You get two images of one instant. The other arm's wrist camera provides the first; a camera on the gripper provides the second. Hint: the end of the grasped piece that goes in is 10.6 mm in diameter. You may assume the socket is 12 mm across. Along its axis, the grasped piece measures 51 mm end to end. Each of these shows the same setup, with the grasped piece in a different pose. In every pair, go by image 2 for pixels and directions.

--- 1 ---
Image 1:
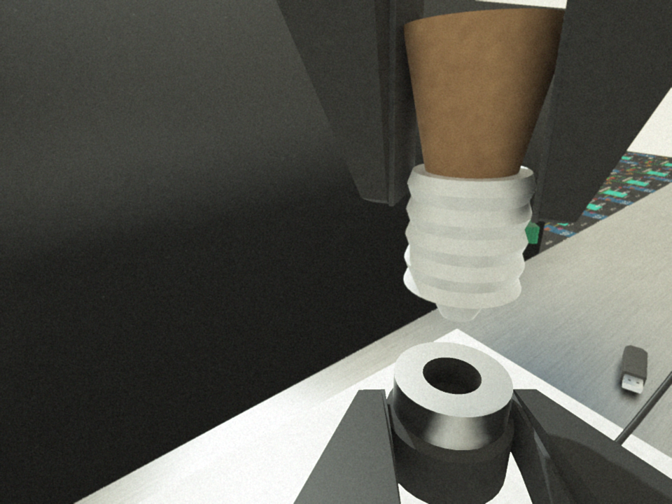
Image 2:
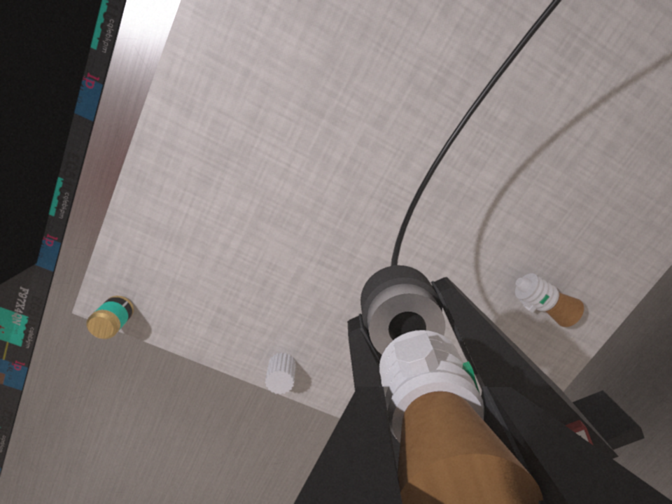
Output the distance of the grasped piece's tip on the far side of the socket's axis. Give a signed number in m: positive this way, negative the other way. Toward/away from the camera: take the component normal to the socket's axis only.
-0.0002
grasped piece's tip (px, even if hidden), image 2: [415, 352]
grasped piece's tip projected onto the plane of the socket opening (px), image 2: [406, 328]

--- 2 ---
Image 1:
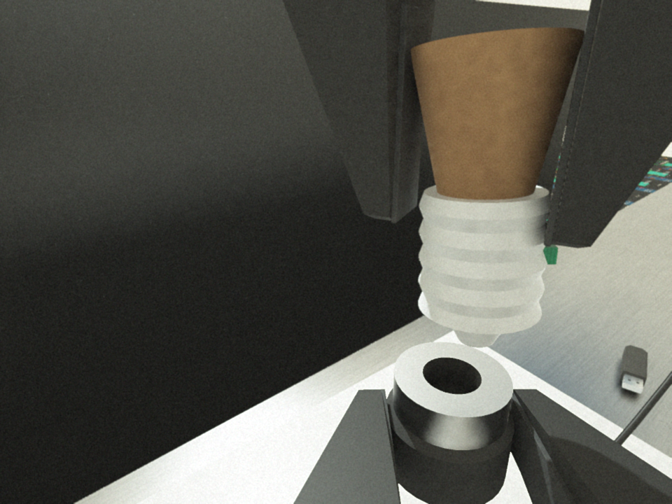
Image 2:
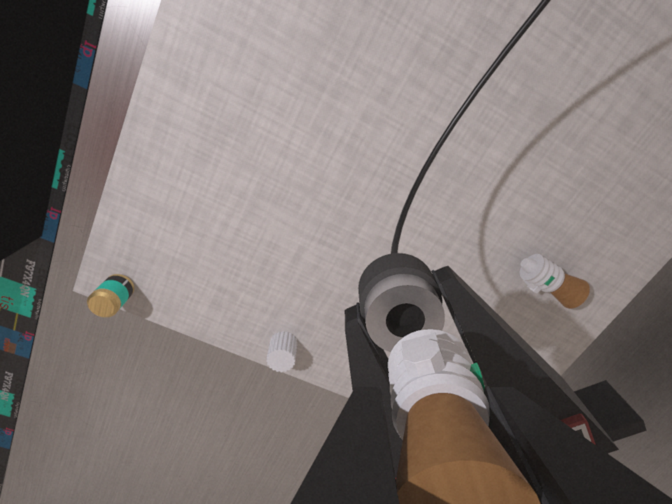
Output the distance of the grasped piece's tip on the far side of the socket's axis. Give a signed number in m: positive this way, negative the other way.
0.0038
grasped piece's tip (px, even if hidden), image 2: [425, 350]
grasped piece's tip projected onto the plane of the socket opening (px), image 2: [418, 328]

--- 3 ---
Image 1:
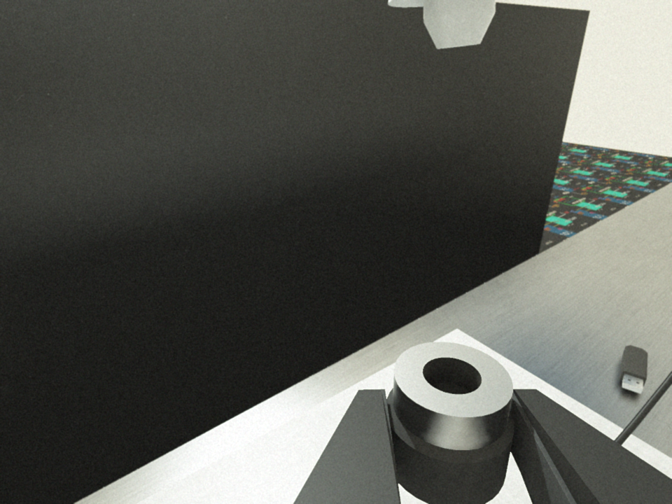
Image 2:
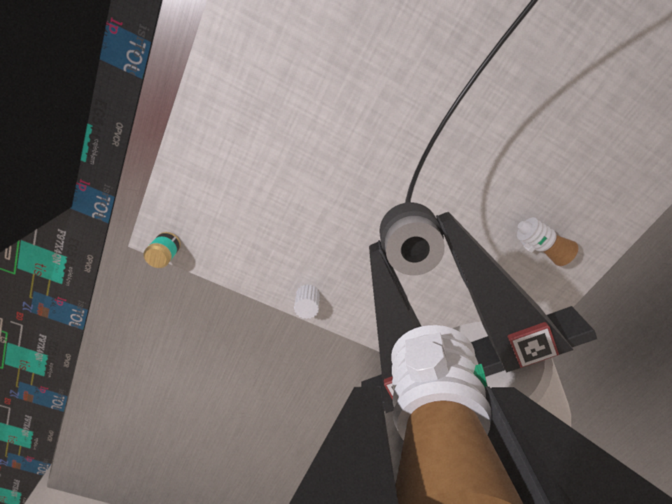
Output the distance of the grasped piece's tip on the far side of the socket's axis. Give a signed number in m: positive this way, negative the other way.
-0.0015
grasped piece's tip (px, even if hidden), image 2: [429, 340]
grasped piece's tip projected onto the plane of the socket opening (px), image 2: [404, 249]

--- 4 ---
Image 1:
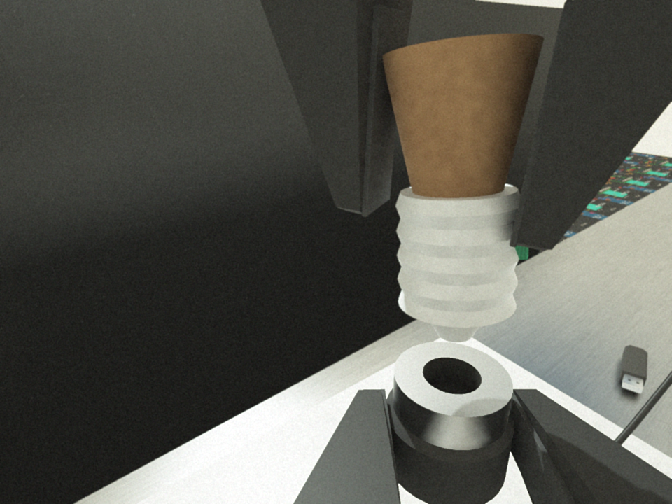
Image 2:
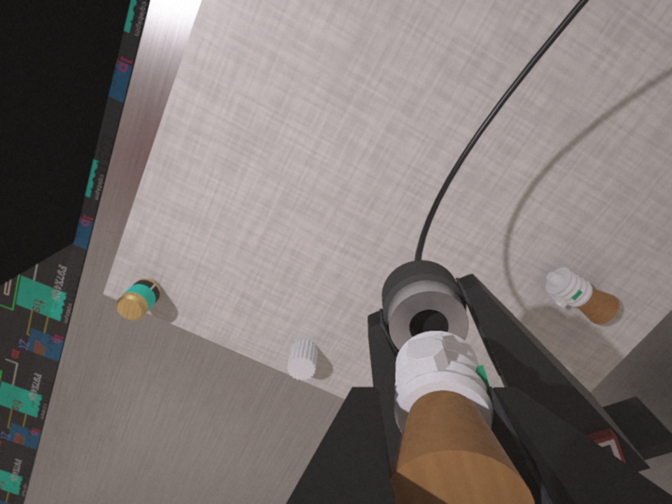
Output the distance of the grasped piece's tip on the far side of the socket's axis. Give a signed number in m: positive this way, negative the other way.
0.0020
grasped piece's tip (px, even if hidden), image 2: [434, 353]
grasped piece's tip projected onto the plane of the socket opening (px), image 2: [428, 333]

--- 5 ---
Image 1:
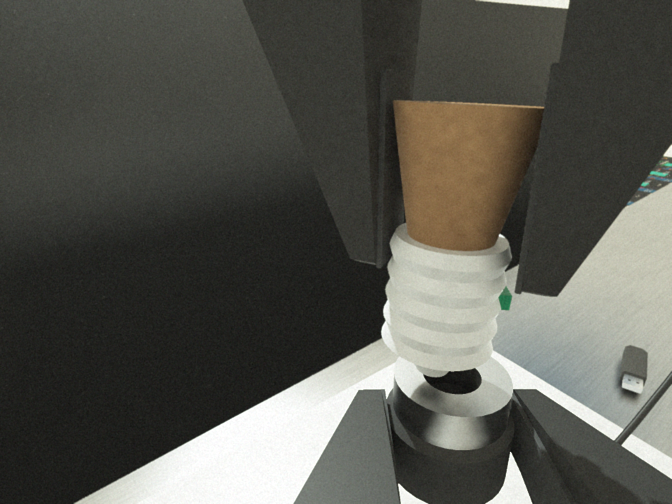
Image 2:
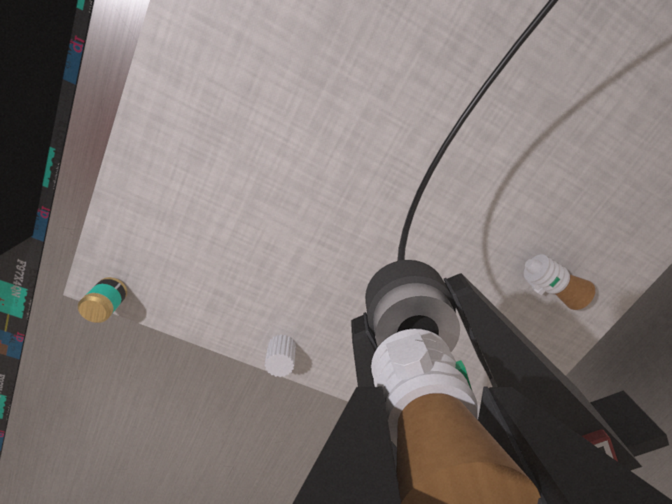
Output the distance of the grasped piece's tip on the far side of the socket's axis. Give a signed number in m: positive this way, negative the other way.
0.0021
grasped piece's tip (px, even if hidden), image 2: [406, 350]
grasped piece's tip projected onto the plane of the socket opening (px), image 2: [404, 343]
